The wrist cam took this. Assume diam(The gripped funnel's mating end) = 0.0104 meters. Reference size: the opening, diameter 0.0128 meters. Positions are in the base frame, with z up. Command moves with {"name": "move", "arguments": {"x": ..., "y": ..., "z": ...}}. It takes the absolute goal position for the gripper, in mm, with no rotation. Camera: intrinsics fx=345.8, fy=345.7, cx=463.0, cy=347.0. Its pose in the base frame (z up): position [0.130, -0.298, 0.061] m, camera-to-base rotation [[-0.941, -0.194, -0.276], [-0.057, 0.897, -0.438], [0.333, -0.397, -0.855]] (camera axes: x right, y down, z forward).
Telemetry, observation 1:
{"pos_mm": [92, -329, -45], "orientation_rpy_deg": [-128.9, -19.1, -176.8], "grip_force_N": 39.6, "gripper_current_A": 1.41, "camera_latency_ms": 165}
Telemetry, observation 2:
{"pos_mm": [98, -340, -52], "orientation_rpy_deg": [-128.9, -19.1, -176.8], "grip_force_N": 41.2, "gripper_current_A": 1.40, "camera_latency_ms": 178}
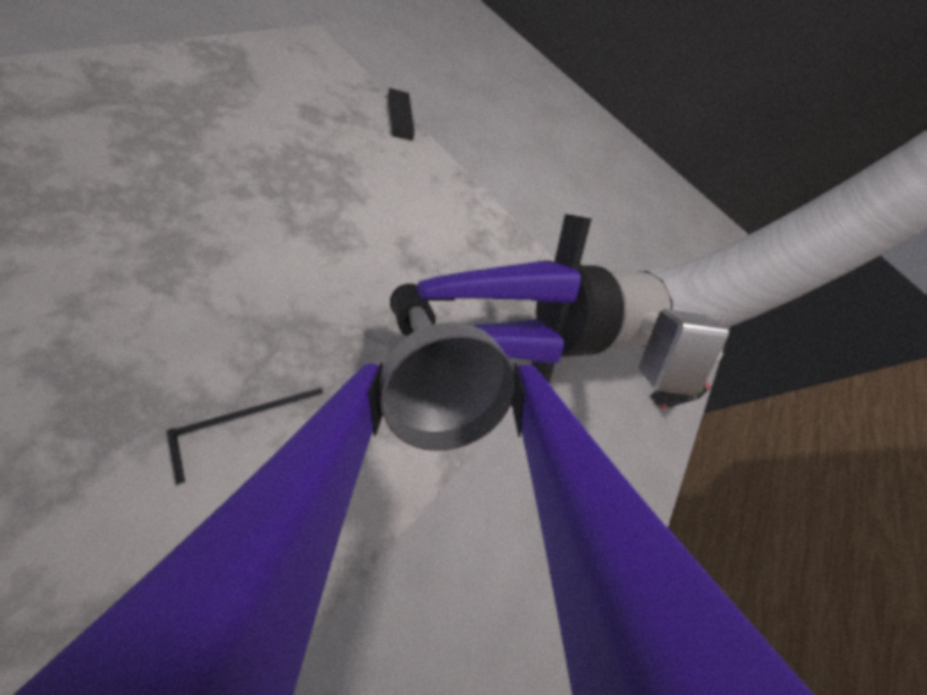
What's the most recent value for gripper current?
1.40 A
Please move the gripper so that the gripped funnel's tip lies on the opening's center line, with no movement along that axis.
{"name": "move", "arguments": {"x": 96, "y": -337, "z": -56}}
